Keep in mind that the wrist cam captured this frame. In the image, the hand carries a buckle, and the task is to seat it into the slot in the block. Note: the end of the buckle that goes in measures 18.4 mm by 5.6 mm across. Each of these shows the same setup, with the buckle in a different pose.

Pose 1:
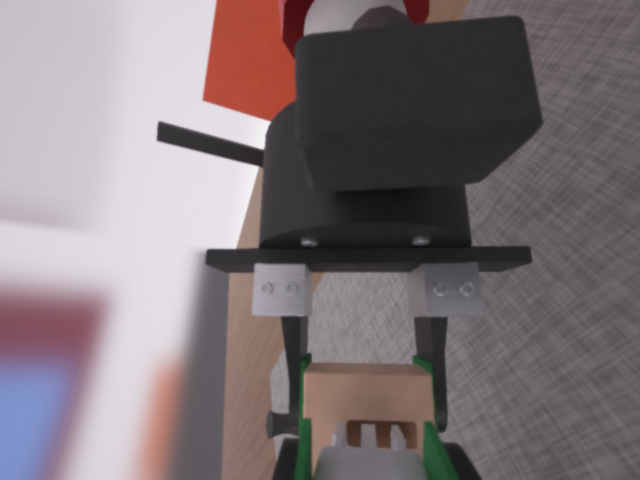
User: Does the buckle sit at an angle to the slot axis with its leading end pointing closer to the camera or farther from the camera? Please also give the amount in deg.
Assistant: Closer, 1°
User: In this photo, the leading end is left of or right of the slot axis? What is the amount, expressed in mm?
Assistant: Left, 3.7 mm
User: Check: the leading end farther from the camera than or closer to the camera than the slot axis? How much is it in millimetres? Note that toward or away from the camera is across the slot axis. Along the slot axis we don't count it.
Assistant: Closer, 1.2 mm
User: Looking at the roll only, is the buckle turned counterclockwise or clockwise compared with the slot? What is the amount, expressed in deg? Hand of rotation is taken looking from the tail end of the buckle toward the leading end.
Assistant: 0°
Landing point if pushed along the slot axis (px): [367, 433]
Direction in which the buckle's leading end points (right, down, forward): [0.14, 0.20, 0.97]

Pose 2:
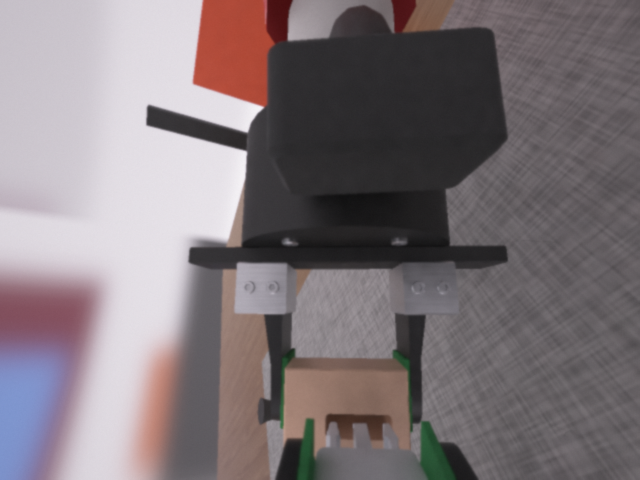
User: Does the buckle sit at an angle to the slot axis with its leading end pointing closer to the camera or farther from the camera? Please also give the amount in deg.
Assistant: 0°
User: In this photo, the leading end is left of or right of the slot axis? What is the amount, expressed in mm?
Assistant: 0.0 mm
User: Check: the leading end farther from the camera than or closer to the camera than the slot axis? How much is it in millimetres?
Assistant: 0.0 mm
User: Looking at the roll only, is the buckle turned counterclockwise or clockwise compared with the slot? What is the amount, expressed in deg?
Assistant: 0°
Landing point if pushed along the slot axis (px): [358, 427]
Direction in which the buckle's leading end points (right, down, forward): [0.05, 0.19, 0.98]

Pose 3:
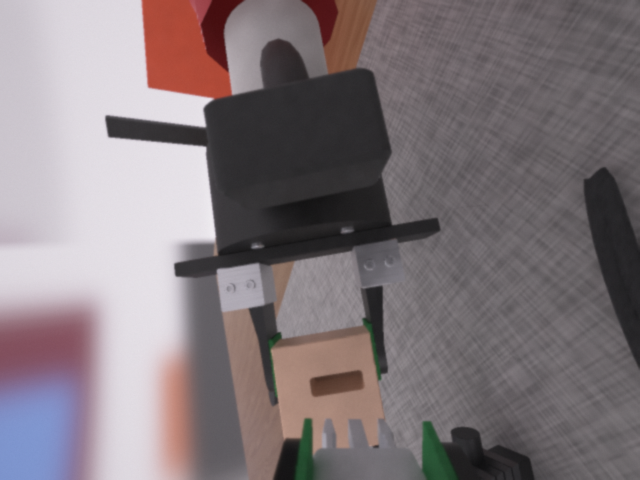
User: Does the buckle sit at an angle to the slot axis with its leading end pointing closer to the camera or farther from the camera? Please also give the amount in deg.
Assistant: 0°
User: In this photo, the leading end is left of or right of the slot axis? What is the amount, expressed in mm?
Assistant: Right, 4.1 mm
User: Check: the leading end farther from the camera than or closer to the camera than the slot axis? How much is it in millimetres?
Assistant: Farther, 4.3 mm
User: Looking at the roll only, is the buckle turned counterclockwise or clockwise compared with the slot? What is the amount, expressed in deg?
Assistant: Clockwise, 10°
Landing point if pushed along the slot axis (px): [349, 394]
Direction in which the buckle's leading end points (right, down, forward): [0.00, 0.14, 0.99]

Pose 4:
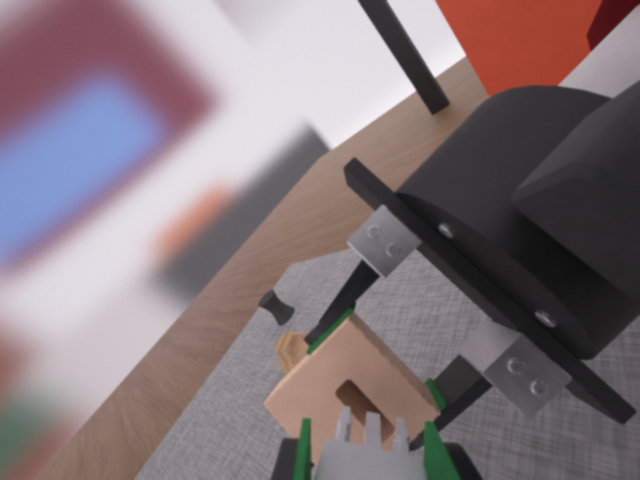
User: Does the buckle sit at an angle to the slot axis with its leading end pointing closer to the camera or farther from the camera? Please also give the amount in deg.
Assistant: Closer, 3°
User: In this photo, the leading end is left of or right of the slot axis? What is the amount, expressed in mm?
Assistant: Right, 2.2 mm
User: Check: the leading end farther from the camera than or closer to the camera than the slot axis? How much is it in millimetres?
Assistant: Farther, 0.4 mm
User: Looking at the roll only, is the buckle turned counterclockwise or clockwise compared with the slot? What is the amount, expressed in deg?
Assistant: Counterclockwise, 38°
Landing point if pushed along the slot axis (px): [372, 413]
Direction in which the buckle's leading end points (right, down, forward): [0.18, 0.04, 0.98]

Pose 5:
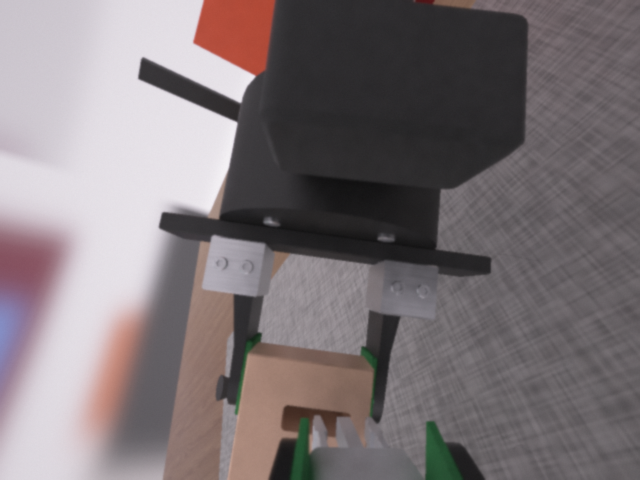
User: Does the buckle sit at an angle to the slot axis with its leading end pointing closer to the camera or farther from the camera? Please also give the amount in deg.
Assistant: Closer, 3°
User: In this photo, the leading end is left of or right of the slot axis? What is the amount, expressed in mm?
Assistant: Right, 7.2 mm
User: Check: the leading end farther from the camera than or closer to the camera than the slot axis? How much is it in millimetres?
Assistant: Farther, 2.0 mm
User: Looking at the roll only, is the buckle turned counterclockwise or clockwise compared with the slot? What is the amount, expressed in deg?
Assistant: Counterclockwise, 3°
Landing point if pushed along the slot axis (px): [342, 425]
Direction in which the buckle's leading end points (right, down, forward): [-0.12, 0.10, 0.99]

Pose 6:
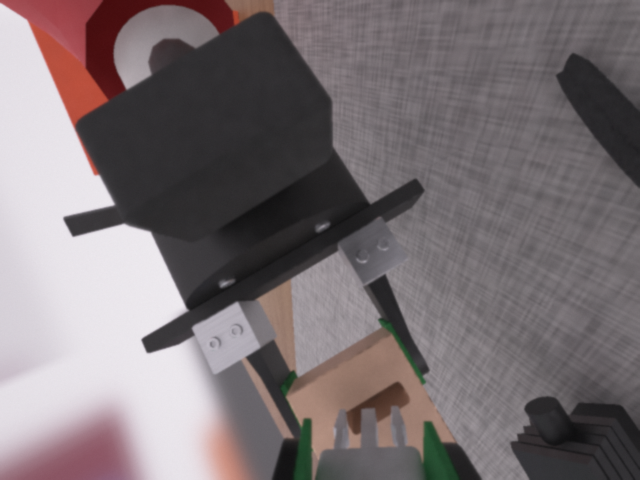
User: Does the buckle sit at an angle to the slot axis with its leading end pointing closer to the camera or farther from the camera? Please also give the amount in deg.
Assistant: Closer, 9°
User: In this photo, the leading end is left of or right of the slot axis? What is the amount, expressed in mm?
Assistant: Left, 2.8 mm
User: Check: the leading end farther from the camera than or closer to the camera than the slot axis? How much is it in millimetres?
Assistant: Farther, 0.3 mm
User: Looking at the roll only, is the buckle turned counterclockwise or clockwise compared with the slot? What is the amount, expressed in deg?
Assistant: Clockwise, 23°
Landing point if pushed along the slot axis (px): [368, 411]
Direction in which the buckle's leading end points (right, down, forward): [0.15, -0.02, 0.99]

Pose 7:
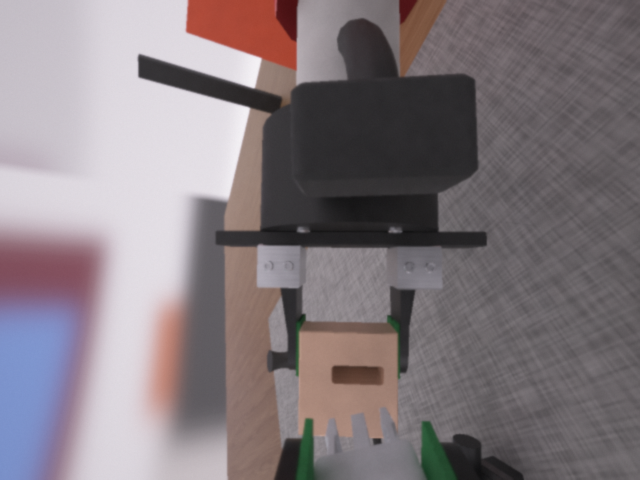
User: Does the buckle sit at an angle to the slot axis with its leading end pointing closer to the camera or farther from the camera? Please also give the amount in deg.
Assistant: 0°
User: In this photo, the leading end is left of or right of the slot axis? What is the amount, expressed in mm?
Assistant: Left, 1.9 mm
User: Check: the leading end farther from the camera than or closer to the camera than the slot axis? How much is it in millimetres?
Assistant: Farther, 1.9 mm
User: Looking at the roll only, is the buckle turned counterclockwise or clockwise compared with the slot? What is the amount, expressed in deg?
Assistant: Counterclockwise, 14°
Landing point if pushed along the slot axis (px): [353, 381]
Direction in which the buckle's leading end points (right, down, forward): [0.05, 0.06, 1.00]

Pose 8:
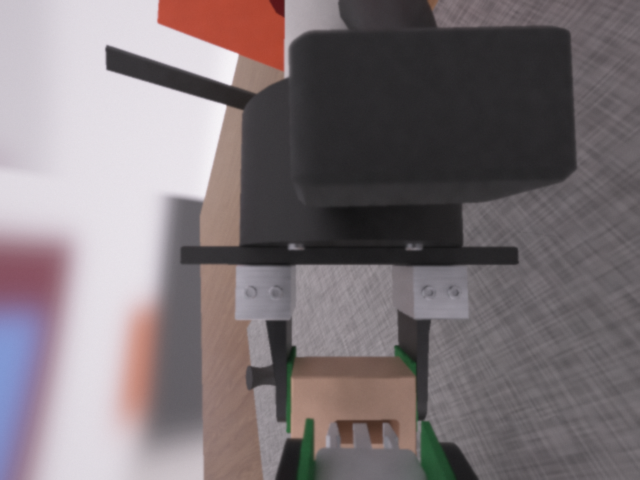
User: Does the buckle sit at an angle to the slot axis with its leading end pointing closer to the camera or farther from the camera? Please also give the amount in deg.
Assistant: Farther, 8°
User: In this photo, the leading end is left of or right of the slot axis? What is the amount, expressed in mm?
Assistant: Left, 2.0 mm
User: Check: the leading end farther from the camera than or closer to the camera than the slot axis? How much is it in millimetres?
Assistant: Closer, 2.9 mm
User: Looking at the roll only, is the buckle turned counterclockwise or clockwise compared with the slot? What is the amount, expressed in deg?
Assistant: 0°
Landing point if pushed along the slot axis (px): [357, 424]
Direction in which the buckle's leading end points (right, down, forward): [0.05, 0.19, 0.98]
